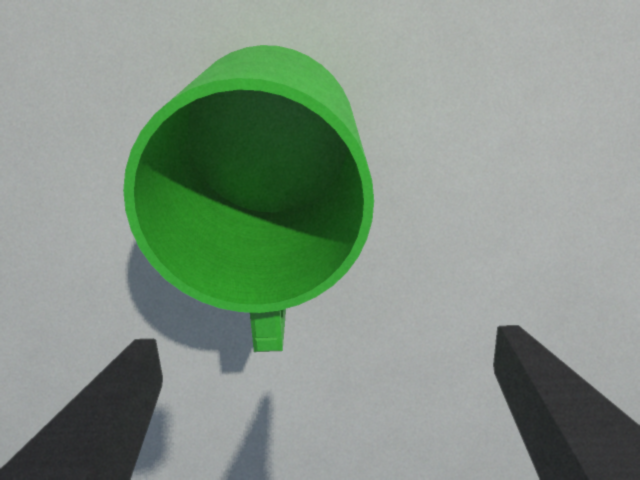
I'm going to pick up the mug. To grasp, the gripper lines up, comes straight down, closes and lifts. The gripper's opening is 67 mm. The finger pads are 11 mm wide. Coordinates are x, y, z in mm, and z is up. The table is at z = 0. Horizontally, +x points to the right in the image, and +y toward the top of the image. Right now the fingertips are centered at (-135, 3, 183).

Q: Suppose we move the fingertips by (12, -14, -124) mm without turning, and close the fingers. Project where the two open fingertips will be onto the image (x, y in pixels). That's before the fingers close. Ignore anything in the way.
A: (268, 202) and (433, 196)

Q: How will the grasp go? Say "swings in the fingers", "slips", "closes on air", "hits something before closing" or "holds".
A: holds

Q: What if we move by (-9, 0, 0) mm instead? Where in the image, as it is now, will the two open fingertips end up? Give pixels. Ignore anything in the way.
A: (114, 359) and (449, 346)

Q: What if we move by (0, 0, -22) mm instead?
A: (182, 301) and (467, 290)
